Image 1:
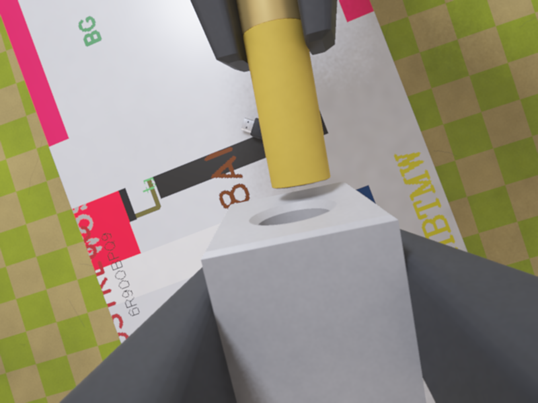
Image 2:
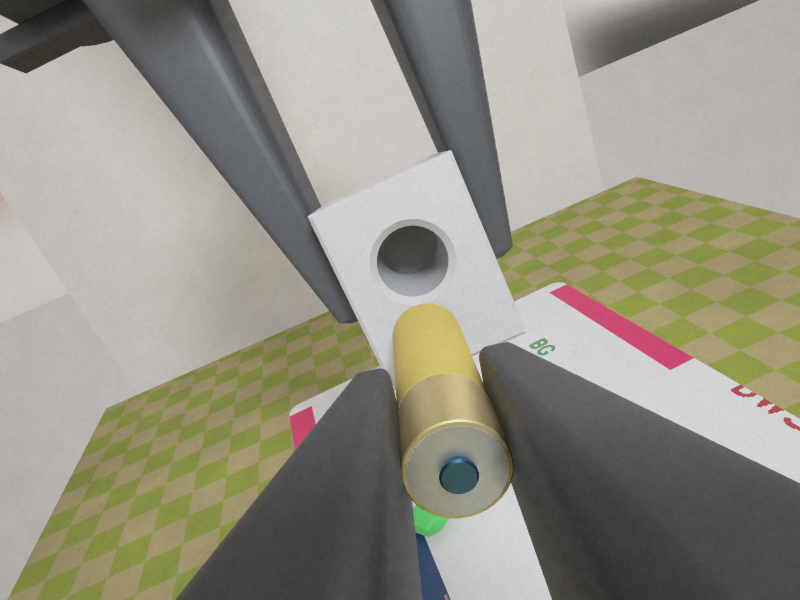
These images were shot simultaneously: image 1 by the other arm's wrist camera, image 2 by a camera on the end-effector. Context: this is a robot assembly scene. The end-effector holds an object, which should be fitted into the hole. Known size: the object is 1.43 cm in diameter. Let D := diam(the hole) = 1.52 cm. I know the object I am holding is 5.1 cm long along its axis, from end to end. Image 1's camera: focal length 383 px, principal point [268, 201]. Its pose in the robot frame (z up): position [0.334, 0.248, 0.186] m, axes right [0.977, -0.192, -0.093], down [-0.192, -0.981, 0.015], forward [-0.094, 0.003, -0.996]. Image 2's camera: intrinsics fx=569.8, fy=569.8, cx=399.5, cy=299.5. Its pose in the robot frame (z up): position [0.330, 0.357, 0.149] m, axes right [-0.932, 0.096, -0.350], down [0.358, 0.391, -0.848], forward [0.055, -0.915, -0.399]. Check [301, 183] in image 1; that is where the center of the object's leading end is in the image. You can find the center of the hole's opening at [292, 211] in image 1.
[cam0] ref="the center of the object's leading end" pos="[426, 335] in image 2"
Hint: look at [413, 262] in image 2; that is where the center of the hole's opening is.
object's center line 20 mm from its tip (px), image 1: [286, 99]
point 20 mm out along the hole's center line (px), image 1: [272, 113]
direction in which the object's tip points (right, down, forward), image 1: [0.19, 0.97, 0.13]
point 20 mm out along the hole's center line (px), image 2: [419, 282]
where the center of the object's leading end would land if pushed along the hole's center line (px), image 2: [425, 331]
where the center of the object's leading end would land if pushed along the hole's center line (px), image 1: [303, 195]

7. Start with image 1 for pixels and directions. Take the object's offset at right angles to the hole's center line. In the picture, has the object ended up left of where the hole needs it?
No

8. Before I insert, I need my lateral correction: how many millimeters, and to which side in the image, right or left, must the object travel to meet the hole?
3.1 mm, left

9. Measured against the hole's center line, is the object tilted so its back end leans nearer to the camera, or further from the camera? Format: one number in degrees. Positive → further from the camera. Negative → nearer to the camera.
3

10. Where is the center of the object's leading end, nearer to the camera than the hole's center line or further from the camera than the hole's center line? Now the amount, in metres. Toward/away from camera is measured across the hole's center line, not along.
further, 0.0148 m

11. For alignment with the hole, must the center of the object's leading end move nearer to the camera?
yes

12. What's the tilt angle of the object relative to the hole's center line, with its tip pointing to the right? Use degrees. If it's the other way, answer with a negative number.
-1

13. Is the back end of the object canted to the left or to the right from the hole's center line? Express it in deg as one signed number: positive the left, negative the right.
-1
